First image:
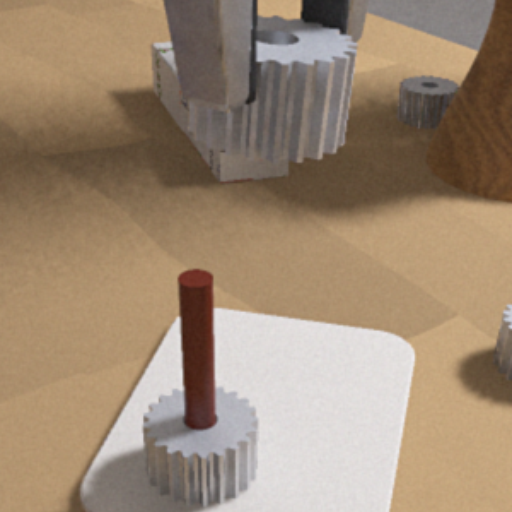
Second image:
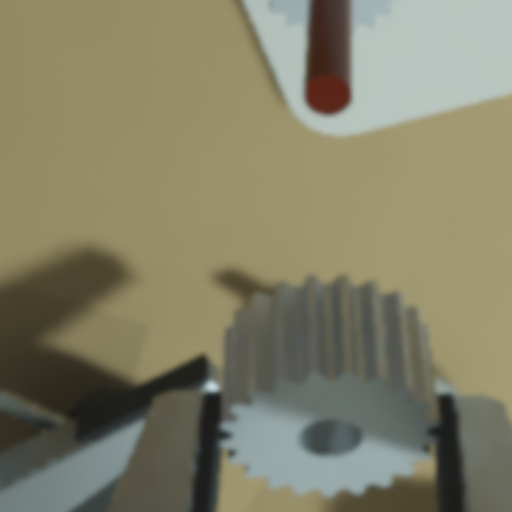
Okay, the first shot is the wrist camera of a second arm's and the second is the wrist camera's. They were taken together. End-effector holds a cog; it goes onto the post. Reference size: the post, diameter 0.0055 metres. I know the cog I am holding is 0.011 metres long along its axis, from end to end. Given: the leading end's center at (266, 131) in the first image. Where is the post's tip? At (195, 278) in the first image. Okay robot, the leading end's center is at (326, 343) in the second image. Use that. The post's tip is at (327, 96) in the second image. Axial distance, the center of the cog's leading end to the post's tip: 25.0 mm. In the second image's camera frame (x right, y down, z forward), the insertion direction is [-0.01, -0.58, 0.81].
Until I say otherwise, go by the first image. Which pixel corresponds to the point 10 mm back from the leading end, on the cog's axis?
(273, 49)
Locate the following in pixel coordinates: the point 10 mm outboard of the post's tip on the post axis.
(193, 217)
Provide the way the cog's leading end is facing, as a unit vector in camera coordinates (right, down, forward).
[-0.08, 0.77, 0.64]
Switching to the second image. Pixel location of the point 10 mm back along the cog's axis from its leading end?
(329, 426)
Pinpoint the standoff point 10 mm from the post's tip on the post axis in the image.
(326, 152)
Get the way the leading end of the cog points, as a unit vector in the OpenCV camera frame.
[-0.05, -0.62, 0.78]
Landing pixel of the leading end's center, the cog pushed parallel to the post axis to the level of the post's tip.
(329, 181)
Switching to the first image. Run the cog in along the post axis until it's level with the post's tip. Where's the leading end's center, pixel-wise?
(262, 300)
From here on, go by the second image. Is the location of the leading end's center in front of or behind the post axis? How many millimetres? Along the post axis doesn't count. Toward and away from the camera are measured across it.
Behind, 12 mm
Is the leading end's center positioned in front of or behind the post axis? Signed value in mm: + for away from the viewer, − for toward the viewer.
+12
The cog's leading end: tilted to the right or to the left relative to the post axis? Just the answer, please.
Left
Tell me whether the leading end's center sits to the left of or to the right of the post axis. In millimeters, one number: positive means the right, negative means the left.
0
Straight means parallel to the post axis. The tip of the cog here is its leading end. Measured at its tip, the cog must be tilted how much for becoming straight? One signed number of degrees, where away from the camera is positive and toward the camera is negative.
+3°
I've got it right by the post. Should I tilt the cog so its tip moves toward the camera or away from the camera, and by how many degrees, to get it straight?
Tip away from the camera, 3°
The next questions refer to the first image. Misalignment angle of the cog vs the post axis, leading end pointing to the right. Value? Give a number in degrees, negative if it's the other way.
-4
